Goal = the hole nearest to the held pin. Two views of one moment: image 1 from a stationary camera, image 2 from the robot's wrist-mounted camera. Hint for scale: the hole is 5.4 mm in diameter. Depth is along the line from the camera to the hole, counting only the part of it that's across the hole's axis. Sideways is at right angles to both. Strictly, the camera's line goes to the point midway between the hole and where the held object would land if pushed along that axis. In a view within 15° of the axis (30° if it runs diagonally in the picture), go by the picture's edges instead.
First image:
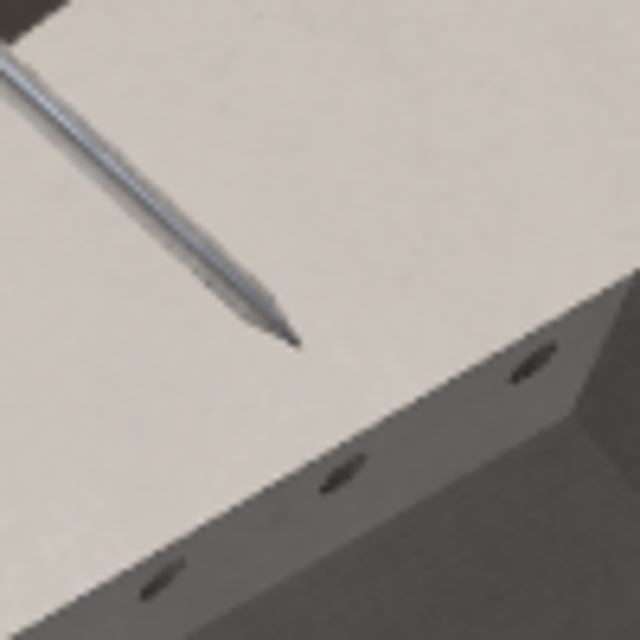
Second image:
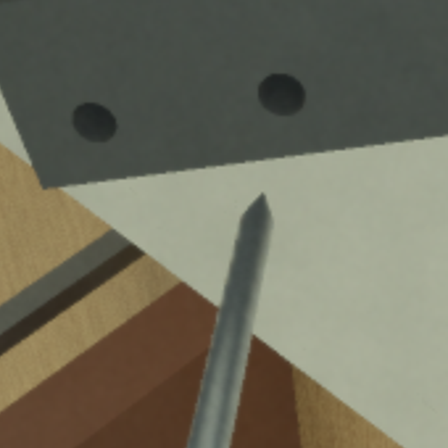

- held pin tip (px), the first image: (301, 347)
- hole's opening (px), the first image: (343, 473)
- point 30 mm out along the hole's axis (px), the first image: (126, 232)
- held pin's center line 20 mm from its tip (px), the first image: (140, 198)
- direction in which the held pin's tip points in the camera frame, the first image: [0.65, 0.68, 0.34]
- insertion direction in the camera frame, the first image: [0.57, 0.74, 0.37]
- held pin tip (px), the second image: (262, 195)
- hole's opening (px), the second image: (281, 94)
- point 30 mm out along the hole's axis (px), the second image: (220, 255)
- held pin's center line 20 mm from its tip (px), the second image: (239, 304)
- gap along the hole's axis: 10.5 mm
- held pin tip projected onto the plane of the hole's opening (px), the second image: (282, 142)
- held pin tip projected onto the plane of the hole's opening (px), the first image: (375, 430)
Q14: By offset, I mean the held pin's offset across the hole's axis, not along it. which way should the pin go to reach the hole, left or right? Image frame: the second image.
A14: left
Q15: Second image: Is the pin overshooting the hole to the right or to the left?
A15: right
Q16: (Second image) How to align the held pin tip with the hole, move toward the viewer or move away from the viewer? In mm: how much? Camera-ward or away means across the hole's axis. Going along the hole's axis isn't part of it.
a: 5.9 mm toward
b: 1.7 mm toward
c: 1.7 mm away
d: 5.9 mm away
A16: a
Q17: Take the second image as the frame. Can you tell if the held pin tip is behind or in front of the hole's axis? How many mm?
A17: 5.9 mm behind
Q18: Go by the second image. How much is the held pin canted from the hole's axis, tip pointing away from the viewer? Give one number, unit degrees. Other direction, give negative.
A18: 4
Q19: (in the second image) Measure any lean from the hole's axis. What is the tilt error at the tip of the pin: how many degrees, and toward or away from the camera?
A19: 4° away from the camera
